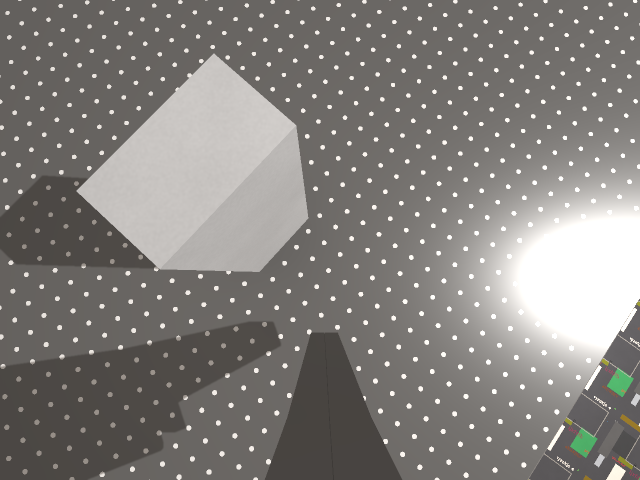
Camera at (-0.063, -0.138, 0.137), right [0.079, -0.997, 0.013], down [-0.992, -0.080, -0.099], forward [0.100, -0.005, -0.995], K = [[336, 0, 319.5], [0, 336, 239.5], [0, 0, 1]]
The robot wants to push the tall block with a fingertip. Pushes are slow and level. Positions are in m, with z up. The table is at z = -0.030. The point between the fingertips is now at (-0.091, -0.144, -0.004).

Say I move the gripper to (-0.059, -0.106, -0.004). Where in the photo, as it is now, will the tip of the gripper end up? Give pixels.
(240, 258)

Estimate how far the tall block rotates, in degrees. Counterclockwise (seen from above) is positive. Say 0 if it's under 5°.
-27
